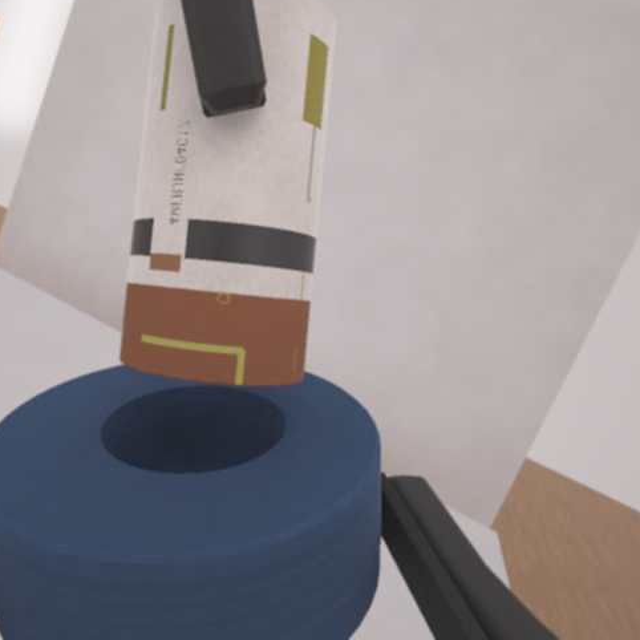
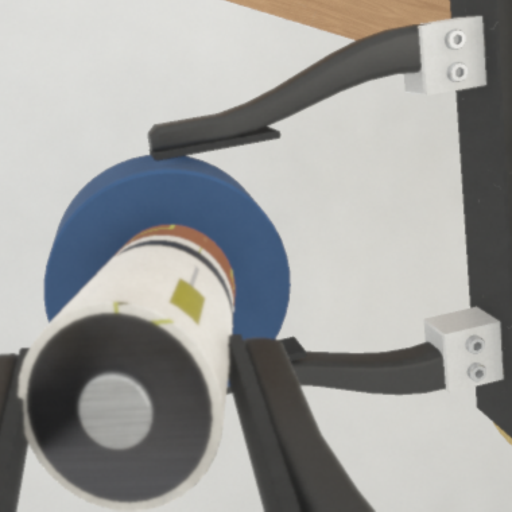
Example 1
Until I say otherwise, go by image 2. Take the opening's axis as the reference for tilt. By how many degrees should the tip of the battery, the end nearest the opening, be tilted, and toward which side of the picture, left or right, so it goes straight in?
11° to the left
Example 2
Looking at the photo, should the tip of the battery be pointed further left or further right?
It should be pointed further left.
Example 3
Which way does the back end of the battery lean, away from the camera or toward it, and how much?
Toward the camera, 10 degrees.
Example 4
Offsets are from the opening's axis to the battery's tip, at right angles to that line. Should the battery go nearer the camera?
No
